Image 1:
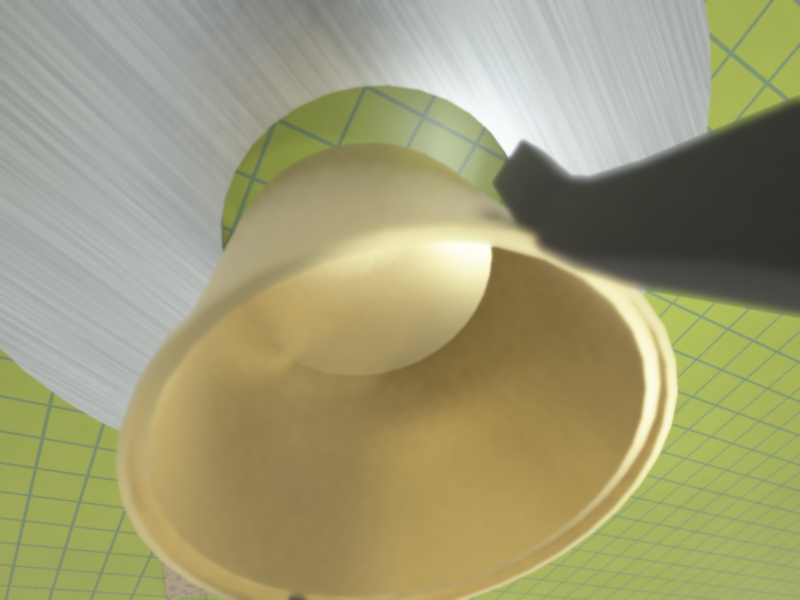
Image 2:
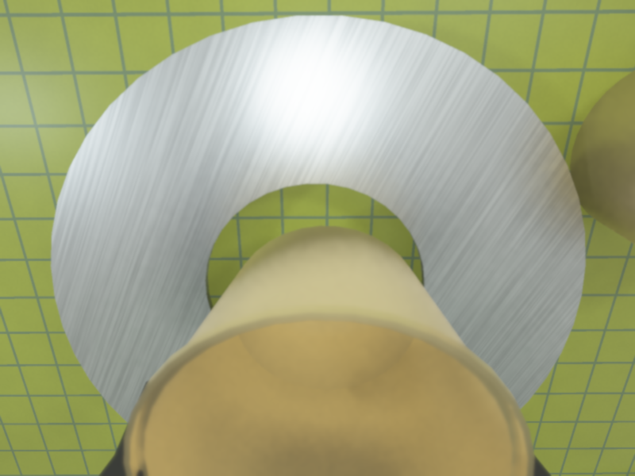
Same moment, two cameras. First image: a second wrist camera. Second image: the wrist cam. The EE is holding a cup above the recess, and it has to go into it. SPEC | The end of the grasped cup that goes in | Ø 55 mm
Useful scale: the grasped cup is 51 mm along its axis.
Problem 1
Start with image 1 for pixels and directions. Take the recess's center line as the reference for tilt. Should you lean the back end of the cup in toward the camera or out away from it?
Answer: away
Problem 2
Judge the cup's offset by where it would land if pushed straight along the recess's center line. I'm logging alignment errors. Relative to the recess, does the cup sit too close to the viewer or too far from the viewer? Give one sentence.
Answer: It sits too far from the viewer.
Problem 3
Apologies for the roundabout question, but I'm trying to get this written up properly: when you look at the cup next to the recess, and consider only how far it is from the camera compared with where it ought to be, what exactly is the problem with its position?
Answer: It's too far from the camera
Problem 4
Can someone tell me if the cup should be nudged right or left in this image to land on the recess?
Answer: It should be nudged right.
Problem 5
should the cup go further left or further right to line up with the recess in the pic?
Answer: further right
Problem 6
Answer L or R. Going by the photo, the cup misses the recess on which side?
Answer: L
